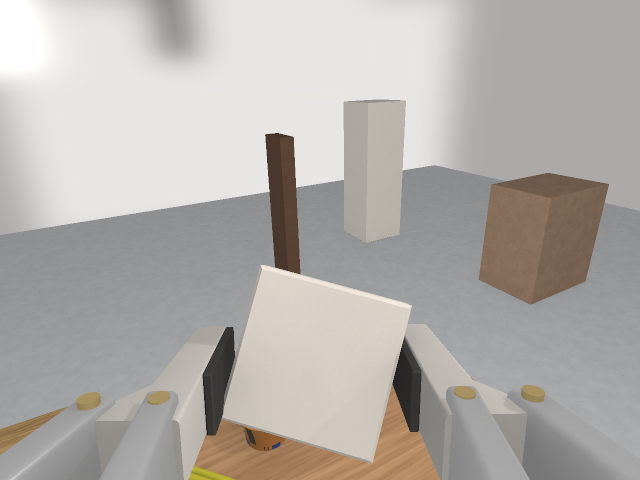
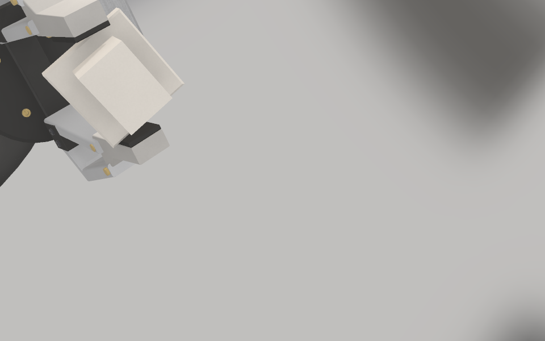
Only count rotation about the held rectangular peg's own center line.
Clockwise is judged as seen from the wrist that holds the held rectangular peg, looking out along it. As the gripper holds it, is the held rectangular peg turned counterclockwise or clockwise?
Clockwise
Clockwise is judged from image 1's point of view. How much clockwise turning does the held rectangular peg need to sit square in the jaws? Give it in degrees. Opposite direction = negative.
-16
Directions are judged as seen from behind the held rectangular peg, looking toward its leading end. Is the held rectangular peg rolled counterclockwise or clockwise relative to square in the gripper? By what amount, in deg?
Clockwise, 16°
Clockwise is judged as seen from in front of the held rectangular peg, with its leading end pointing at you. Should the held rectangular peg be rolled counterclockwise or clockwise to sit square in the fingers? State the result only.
Clockwise
